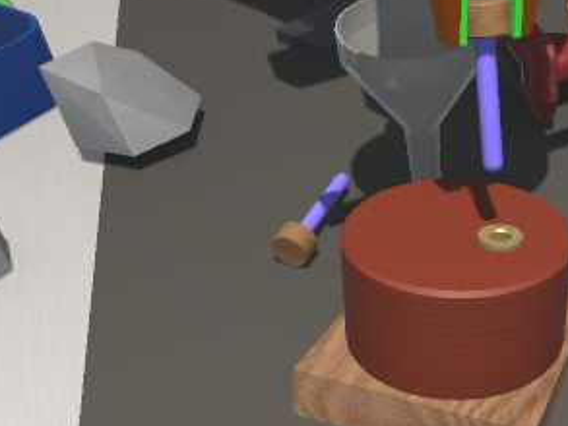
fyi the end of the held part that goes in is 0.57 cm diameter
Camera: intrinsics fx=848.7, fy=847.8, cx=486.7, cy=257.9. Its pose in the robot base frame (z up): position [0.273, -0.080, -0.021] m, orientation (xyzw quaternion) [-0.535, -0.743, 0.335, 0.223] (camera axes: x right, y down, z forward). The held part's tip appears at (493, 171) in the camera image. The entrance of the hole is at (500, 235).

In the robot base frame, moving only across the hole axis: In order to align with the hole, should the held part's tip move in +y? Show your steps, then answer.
Move right ≈ 2.9 mm, along [-0.29, 0.96, -0.06]
Move away from the camera ≈ -1.6 mm, along [-0.94, -0.30, -0.19]
y: 2.9 × 0.96 + -1.6 × -0.3 = 3.3 mm
Answer: Yes
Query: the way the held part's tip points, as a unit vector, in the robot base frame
[0.32, 0.16, -0.93]
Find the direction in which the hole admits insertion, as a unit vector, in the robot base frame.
[0.20, 0.00, -0.98]
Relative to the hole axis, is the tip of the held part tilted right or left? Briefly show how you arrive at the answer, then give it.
Tip at (493, 171)
30 mm back along its center line: (485, 64)
If it were straight, that would be at (498, 68)
The difference has a component of 12.9 px left
At about 3.77 px/mm, that's 12.9 / 3.77 = 3.4 mm
Its rear end leans asin(3.4 / 30) = 7° that way, so its tip points right
Answer: Right
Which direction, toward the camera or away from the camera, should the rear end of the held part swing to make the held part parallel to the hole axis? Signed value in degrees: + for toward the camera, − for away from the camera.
10
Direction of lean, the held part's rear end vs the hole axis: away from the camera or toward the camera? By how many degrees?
10 deg away
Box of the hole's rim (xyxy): [490, 230, 510, 240]
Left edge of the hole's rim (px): (490, 234)
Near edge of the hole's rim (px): (500, 240)
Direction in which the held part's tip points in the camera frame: [0.07, 0.93, 0.37]
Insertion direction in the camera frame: [-0.04, 0.85, 0.52]
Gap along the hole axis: 19.5 mm
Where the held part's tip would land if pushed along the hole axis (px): (490, 232)
